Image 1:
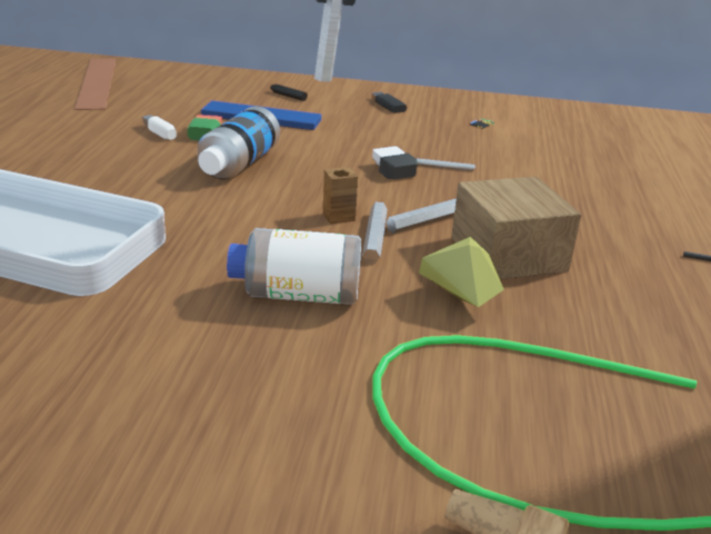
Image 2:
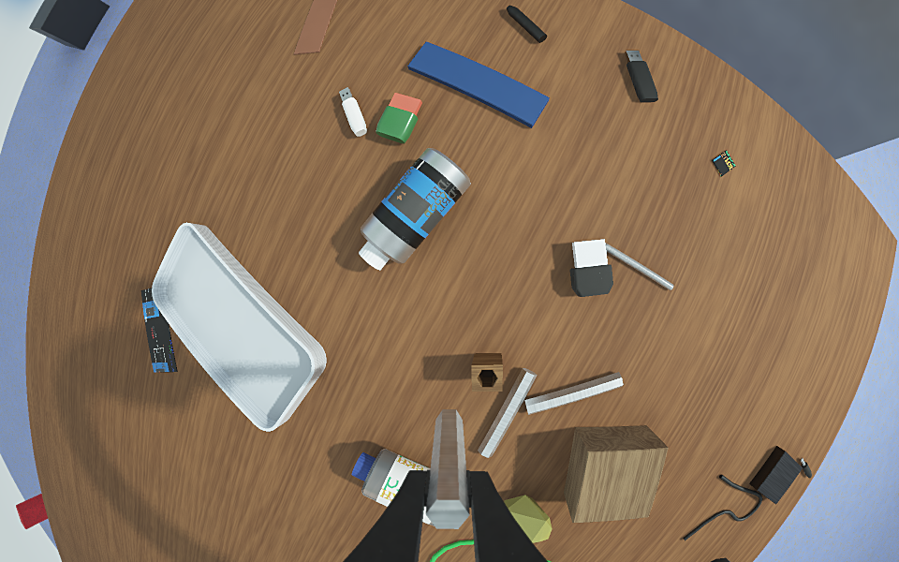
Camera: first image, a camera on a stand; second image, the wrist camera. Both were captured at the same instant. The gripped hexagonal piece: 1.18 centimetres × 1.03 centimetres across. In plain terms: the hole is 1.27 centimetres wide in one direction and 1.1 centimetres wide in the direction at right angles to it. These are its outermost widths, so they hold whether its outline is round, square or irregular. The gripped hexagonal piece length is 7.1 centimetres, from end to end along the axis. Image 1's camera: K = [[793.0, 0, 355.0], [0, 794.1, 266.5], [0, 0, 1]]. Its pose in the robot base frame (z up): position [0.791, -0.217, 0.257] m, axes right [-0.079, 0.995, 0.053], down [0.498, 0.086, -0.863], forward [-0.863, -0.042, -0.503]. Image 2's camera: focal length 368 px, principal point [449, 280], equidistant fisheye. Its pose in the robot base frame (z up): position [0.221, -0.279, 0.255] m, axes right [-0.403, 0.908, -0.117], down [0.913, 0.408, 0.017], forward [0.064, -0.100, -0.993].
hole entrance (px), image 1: [341, 173]
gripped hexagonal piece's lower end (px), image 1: [323, 79]
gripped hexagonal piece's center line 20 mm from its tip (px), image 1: [327, 48]
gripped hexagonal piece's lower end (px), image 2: [449, 419]
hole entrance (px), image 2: [487, 378]
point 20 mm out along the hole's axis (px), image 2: [486, 388]
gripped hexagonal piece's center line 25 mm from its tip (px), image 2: [448, 443]
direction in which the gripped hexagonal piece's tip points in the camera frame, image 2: [0.01, -0.01, 1.00]
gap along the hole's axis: 67.6 mm
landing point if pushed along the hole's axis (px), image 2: [462, 378]
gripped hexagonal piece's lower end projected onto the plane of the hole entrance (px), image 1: [319, 175]
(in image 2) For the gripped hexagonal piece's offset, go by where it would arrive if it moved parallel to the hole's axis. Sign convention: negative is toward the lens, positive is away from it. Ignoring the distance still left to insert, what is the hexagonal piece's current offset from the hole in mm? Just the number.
2.8
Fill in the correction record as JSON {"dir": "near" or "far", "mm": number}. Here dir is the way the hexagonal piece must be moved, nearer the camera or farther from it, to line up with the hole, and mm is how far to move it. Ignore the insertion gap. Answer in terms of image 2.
{"dir": "near", "mm": 2.8}
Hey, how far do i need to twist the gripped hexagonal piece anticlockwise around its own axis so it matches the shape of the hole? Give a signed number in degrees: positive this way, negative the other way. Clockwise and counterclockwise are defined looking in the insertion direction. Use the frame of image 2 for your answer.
+2
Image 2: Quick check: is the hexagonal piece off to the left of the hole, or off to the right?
It's off to the left.
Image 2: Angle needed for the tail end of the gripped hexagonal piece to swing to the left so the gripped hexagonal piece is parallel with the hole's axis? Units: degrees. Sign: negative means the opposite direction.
+6
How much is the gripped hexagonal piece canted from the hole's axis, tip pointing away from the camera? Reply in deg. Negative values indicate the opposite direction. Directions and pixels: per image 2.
+1
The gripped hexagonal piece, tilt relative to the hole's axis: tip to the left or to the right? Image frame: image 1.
left
